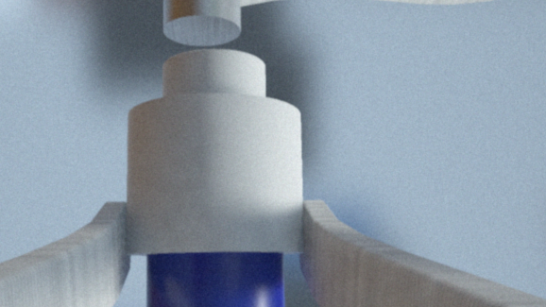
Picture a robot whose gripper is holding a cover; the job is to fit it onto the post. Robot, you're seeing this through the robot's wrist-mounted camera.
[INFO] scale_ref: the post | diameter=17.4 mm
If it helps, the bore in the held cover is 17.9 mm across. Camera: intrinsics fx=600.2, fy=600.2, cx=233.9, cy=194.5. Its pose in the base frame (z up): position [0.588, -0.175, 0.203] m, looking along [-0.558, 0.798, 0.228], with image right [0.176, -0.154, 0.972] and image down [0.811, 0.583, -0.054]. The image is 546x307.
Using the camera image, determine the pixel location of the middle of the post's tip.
(202, 31)
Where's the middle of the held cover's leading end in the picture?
(214, 67)
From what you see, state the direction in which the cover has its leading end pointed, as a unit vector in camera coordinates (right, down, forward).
[-0.01, -0.99, 0.12]
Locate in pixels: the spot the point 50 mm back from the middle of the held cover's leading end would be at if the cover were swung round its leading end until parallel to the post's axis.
(215, 290)
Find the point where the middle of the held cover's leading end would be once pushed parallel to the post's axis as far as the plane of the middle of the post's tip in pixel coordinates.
(213, 33)
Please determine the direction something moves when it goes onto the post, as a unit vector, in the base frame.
[-0.88, -0.48, 0.07]
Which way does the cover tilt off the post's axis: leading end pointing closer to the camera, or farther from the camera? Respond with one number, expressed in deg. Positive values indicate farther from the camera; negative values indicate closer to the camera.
0
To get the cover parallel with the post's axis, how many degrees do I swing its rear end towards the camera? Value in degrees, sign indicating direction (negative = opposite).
0
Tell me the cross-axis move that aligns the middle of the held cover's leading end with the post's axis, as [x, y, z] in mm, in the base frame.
[0.2, -0.7, -2.8]
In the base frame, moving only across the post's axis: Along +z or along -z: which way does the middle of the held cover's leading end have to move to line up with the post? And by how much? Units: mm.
-z, 2.8 mm
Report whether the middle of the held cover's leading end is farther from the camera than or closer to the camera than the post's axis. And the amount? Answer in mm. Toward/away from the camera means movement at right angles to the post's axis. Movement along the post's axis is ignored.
farther, 1.2 mm
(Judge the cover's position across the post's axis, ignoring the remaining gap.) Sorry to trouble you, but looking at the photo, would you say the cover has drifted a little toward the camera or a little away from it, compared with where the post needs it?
away
